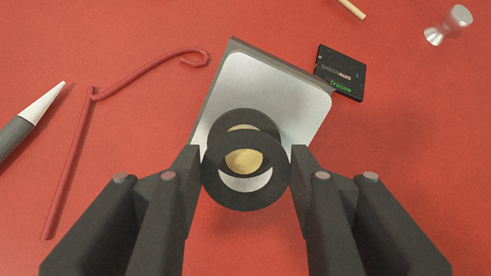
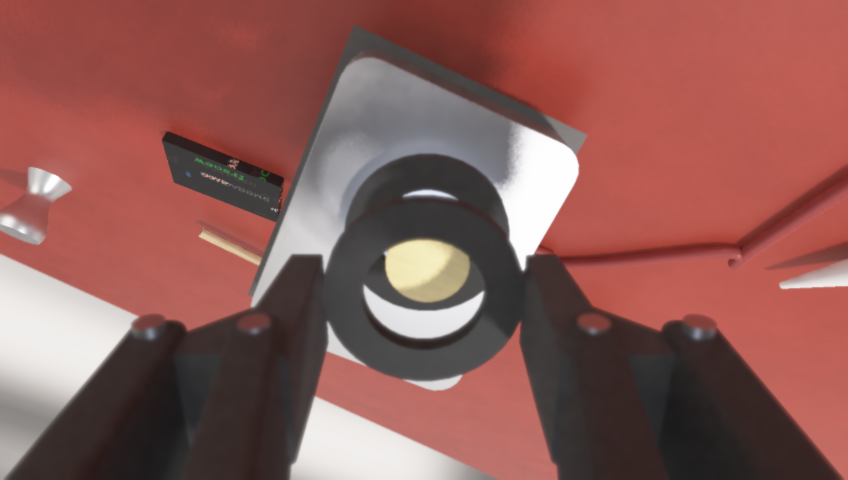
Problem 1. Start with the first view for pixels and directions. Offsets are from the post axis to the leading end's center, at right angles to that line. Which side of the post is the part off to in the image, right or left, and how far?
Right, 0.8 mm

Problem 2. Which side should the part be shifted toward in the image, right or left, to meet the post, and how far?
Left, 0.8 mm

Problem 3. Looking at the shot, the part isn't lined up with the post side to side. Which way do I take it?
Left
